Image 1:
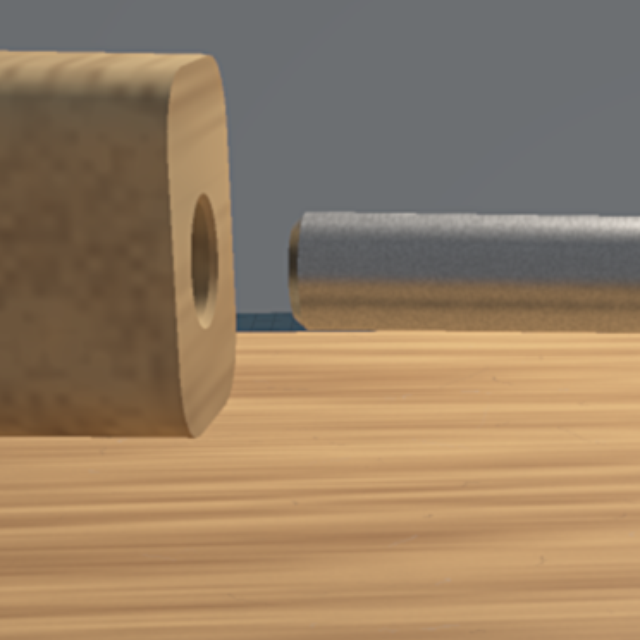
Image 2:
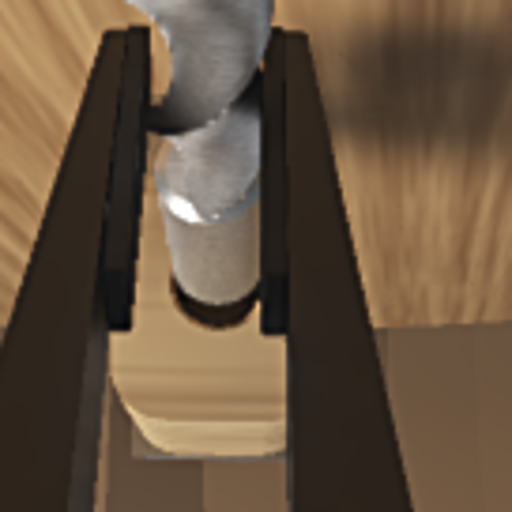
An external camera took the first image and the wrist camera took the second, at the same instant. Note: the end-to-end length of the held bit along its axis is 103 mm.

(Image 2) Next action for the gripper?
Move the held bit 0.9 mm toward the bottom of the picture. Then guide it straight in.
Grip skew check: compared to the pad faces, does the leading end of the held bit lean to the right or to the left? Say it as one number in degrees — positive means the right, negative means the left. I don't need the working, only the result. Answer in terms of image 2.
0.0
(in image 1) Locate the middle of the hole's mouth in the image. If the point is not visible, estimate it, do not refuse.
(204, 261)
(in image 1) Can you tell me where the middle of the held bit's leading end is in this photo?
(295, 271)
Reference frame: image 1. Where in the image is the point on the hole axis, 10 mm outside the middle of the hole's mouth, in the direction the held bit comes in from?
(300, 262)
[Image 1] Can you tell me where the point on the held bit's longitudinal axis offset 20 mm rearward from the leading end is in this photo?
(484, 273)
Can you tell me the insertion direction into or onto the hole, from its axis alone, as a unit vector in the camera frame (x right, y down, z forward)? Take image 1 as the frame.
[-1.00, -0.01, -0.05]
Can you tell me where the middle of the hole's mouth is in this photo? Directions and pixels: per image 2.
(218, 284)
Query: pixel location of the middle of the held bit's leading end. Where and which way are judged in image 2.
(218, 263)
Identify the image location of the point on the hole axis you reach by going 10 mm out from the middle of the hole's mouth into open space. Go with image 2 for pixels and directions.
(217, 269)
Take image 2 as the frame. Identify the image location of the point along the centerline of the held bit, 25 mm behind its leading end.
(214, 217)
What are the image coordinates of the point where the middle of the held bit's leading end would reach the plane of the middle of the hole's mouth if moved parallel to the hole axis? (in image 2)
(219, 278)
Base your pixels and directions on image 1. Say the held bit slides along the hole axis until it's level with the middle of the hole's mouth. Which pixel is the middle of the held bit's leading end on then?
(205, 269)
